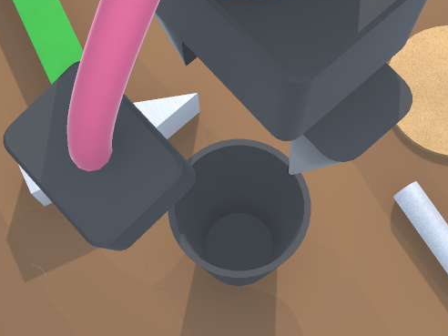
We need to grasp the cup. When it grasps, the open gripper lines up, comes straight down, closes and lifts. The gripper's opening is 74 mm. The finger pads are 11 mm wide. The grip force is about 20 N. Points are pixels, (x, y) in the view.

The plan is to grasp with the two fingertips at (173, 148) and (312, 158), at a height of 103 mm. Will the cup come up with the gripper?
No
